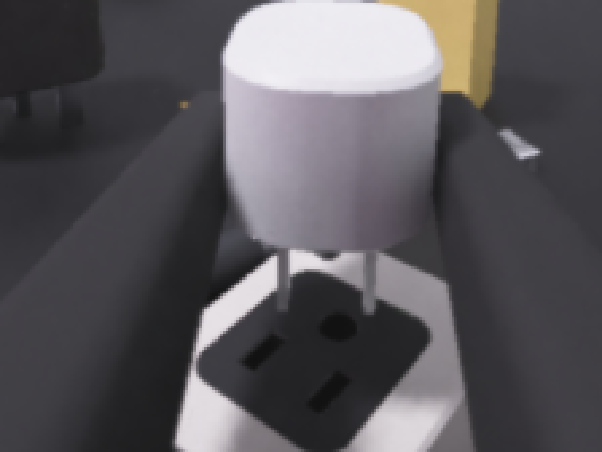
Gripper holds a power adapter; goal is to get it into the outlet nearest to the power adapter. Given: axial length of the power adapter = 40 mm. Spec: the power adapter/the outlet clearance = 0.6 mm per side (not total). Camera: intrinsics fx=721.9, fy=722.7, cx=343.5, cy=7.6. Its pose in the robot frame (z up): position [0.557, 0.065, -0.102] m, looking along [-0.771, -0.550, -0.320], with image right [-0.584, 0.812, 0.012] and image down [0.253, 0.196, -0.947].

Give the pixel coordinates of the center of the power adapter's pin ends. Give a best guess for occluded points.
(326, 277)

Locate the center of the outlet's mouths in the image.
(316, 347)

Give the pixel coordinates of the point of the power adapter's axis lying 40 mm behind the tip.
(334, 36)

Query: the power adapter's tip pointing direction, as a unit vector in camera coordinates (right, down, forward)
[-0.03, 0.96, 0.29]

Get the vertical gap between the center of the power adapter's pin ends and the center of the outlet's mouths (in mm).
9 mm

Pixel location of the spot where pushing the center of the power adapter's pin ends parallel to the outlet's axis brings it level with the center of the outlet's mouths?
(326, 324)

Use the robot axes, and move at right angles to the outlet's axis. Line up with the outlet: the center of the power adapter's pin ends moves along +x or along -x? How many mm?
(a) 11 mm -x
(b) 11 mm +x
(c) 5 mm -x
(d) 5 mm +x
d

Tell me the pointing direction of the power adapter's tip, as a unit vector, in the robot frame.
[0.04, 0.00, -1.00]

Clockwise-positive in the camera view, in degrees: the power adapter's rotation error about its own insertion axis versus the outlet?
-36°

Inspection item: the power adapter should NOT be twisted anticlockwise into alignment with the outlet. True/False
True

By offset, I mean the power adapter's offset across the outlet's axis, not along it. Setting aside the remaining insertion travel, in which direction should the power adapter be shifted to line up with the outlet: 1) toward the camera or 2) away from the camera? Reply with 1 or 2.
1

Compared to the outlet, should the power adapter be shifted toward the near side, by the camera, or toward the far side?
Toward the near side, 5 mm.

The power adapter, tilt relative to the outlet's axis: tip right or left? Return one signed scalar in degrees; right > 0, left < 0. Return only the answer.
-1

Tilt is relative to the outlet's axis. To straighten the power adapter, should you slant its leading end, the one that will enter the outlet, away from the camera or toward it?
away

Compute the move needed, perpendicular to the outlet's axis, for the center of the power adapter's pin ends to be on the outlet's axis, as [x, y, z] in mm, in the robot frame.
[4.7, 1.6, 0.0]

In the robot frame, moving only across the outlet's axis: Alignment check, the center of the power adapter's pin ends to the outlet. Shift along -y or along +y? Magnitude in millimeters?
+y, 2 mm

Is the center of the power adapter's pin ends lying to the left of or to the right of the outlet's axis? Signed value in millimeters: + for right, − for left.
2

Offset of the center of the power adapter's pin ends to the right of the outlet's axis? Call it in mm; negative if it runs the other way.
2
